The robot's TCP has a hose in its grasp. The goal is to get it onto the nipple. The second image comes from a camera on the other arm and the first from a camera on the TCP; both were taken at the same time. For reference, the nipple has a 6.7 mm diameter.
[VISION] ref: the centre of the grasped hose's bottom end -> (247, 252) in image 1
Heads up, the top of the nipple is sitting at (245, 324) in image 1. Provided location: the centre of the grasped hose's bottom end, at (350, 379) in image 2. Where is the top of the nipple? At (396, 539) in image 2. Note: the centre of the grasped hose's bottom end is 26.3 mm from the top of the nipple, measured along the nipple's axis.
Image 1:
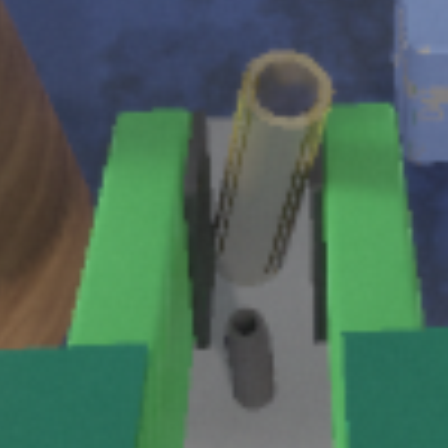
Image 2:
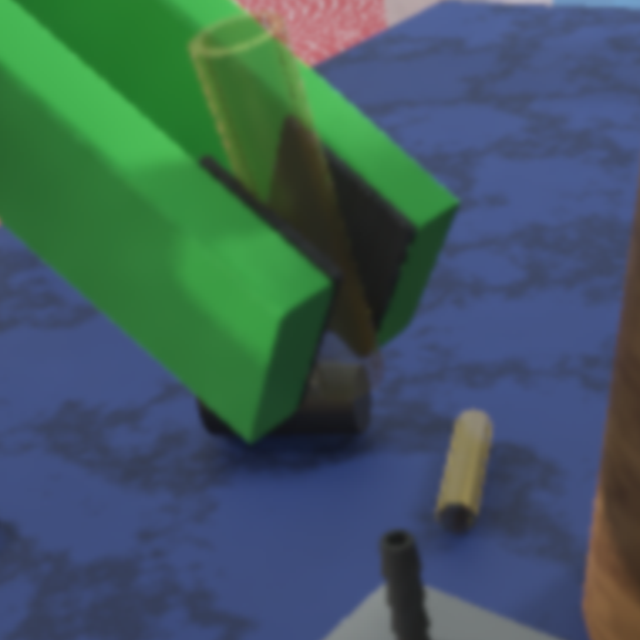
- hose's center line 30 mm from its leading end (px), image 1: (276, 132)
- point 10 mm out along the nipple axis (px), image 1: (241, 293)
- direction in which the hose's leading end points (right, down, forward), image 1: [-0.24, 0.53, 0.82]
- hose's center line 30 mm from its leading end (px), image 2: (269, 134)
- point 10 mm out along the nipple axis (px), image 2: (387, 483)
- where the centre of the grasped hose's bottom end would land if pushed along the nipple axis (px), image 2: (379, 540)
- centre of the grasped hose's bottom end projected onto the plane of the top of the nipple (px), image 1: (257, 338)
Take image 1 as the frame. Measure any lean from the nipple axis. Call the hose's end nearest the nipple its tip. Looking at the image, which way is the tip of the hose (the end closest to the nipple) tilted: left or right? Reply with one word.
left
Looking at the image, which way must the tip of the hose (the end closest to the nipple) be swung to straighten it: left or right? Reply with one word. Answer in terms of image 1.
right
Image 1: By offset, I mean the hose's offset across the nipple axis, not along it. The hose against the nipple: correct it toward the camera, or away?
away
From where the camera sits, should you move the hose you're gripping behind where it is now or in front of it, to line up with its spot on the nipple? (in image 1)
Behind
